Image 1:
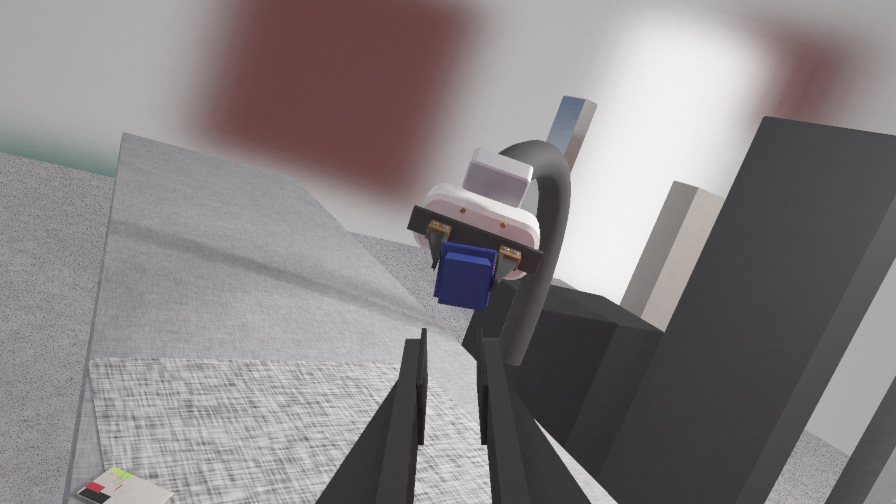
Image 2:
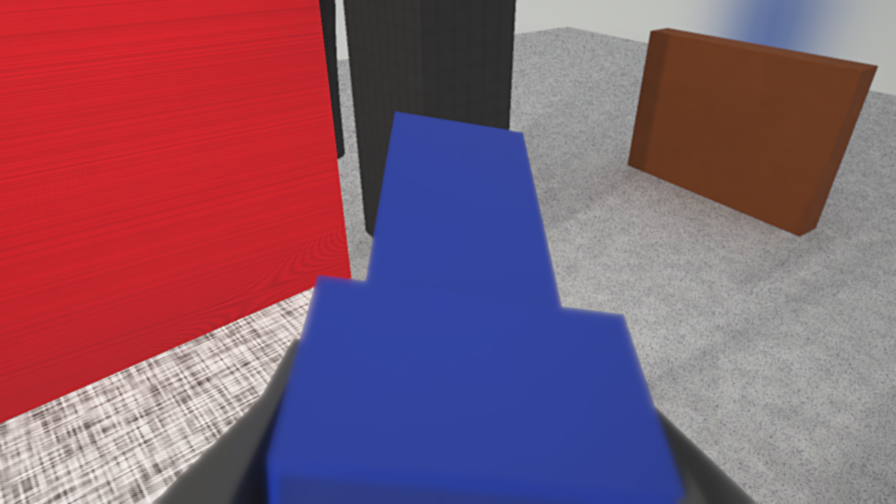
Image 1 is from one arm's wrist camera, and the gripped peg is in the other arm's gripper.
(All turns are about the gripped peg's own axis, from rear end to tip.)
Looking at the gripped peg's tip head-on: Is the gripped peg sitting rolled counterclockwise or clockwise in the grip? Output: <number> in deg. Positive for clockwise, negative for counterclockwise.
-10
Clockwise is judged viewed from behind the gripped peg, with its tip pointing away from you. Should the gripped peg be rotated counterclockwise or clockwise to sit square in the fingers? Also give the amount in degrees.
Counterclockwise, 10°
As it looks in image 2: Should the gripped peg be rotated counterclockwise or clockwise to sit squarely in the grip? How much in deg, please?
Counterclockwise, 10°
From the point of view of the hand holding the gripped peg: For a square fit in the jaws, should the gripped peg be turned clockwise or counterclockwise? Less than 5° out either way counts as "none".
Counterclockwise
